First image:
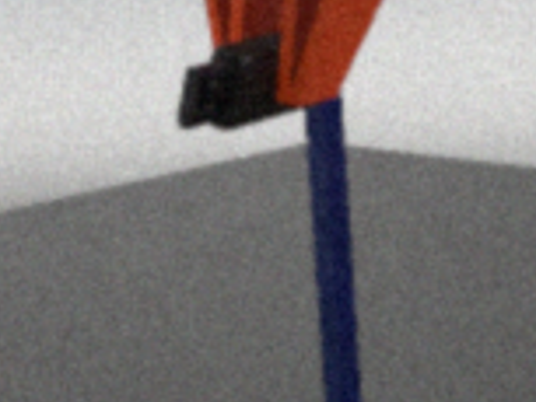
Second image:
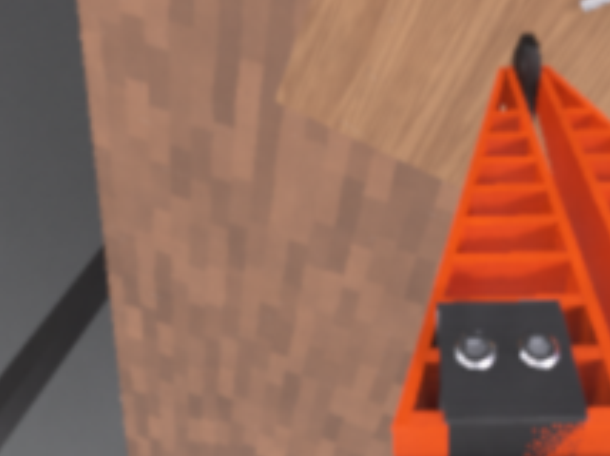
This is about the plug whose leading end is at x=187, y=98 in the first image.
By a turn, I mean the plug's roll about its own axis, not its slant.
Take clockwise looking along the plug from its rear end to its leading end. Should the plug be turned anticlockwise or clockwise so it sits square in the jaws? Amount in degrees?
Clockwise, 5.7 deg
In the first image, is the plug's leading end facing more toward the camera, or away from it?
Toward
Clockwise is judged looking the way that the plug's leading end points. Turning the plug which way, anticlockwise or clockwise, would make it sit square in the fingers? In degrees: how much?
Clockwise, 5.7 deg
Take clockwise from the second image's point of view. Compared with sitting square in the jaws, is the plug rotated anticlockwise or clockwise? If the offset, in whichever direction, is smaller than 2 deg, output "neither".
Anticlockwise
